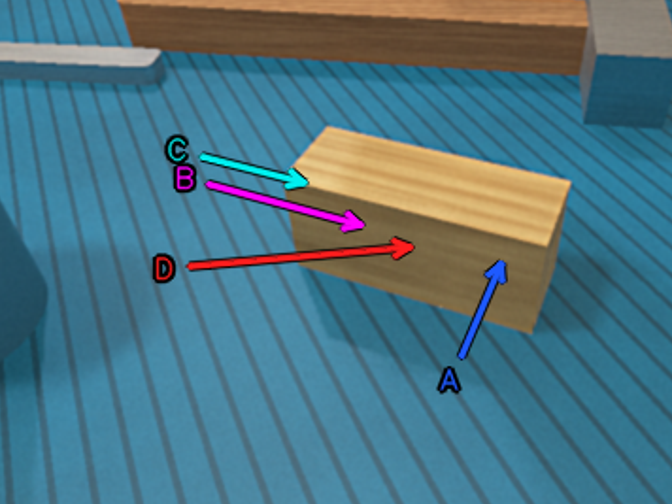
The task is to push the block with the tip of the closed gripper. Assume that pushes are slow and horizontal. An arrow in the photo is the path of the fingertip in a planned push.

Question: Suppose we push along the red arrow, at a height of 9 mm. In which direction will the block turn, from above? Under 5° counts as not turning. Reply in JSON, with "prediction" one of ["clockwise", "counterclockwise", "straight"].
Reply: {"prediction": "clockwise"}
